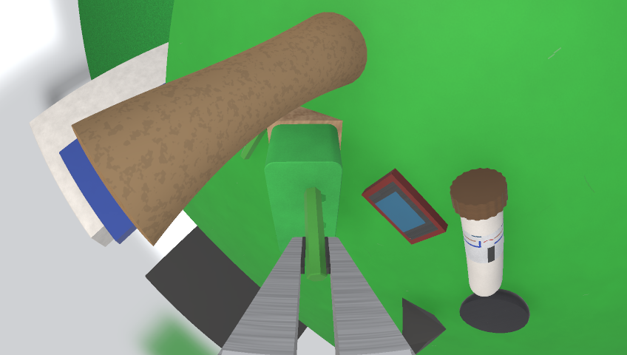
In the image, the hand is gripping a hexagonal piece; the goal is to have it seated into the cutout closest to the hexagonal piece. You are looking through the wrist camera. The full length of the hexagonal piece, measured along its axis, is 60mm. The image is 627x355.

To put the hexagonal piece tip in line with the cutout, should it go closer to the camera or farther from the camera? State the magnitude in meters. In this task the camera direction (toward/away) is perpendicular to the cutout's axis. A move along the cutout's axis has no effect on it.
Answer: Farther, 0.009 m
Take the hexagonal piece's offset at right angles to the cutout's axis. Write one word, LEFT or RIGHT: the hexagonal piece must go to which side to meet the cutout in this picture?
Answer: RIGHT
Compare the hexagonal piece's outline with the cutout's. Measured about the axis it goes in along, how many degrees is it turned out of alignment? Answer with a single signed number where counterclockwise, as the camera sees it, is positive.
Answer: -18.4 degrees
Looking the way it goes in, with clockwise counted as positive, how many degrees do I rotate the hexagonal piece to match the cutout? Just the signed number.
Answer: -18.4
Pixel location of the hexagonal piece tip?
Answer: (312,191)
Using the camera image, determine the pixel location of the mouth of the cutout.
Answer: (318,198)
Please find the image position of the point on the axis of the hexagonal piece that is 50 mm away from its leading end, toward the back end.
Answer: (316,260)
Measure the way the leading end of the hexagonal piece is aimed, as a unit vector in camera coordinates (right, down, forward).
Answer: [-0.04, -0.70, 0.71]
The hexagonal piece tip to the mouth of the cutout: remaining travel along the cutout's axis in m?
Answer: 0.002 m
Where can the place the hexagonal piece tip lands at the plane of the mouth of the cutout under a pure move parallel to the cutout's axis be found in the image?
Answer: (312,189)
